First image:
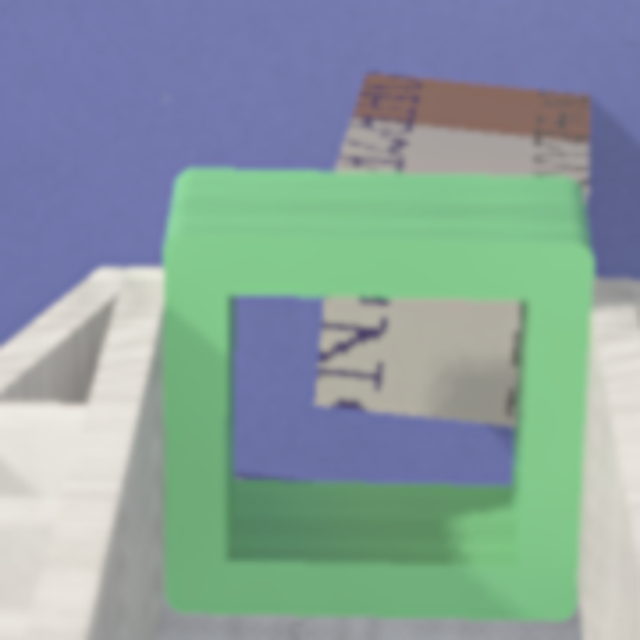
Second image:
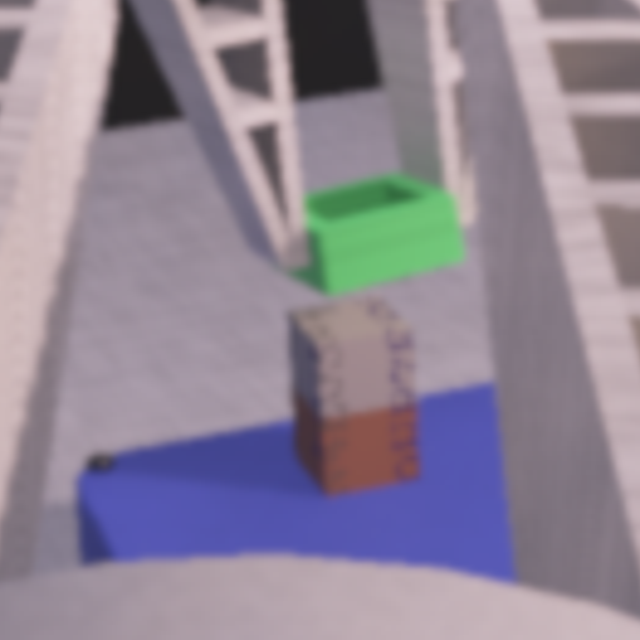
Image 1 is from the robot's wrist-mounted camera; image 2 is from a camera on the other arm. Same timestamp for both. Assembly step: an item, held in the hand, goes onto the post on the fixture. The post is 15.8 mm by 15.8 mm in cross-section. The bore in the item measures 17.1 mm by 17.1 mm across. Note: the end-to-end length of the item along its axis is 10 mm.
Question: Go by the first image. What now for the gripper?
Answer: Swing the item's tail end 5° left and 5° closer to the camera, pivoting on its leading end. Turn it 4° clockwise, as seen from its tail end. Move the item 4 mm right and 2 mm closer to the camera. Then push it straight on.
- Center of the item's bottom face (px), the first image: x=376, y=357
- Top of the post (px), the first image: x=449, y=301
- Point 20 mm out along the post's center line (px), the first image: x=432, y=407
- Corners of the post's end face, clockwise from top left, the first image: x=335, y=168, x=587, y=194, x=561, y=431, x=315, y=405
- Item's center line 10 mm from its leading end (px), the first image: x=374, y=429
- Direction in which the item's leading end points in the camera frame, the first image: [0.00, -0.39, 0.92]
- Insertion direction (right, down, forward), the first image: [0.07, -0.29, 0.96]
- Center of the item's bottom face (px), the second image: x=366, y=263
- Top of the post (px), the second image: x=349, y=318
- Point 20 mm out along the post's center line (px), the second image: x=343, y=198
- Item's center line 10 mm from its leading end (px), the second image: x=357, y=203
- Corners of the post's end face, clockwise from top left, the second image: x=286, y=310, x=377, y=295, x=413, y=327, x=318, y=344
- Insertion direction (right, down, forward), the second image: [0.05, 0.99, 0.15]
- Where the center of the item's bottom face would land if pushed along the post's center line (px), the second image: x=369, y=311
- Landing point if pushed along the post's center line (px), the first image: x=385, y=316

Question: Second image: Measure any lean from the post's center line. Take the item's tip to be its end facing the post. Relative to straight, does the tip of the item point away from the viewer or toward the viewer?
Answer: toward
